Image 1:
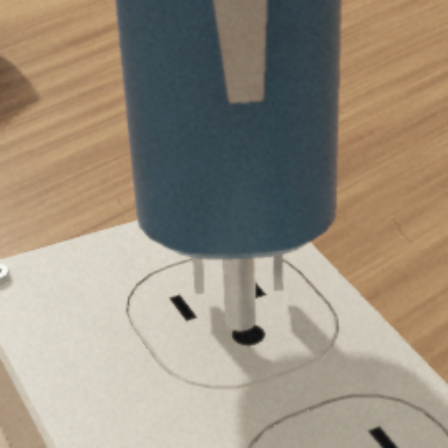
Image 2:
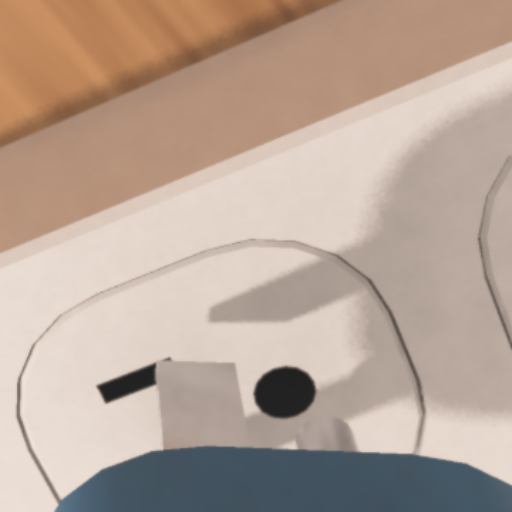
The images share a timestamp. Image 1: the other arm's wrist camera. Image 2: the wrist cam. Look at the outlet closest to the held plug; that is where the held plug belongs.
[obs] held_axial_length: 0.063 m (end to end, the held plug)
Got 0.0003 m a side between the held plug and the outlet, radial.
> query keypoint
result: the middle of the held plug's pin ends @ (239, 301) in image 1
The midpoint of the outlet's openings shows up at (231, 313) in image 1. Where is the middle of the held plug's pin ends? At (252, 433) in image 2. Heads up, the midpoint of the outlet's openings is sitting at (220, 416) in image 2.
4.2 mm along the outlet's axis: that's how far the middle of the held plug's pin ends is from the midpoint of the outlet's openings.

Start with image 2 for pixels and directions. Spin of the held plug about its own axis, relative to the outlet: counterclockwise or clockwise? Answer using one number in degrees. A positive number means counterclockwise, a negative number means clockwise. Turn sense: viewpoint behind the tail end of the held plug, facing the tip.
-25.5
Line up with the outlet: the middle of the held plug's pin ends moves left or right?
Left
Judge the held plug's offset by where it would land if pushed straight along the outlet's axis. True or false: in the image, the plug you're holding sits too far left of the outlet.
False
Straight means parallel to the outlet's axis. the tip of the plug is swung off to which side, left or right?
right
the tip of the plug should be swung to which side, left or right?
left
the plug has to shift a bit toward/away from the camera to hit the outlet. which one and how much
away, 0.7 mm
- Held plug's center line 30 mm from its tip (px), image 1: (233, 133)
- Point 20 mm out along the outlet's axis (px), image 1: (230, 212)
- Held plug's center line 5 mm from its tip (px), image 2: (259, 472)
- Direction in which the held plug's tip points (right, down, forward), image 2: [0.06, -0.40, 0.92]
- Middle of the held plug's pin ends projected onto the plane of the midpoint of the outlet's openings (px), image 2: (244, 404)
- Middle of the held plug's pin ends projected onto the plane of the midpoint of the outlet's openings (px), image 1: (239, 321)
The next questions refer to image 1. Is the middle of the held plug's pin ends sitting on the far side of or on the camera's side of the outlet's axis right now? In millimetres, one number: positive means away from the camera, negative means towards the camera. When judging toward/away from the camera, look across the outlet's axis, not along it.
-1.9
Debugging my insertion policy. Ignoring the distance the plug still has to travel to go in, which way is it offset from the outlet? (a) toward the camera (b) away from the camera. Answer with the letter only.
a
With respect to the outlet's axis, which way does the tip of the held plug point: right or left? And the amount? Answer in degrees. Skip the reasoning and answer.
Right, 1.2°
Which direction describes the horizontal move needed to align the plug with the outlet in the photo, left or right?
Left
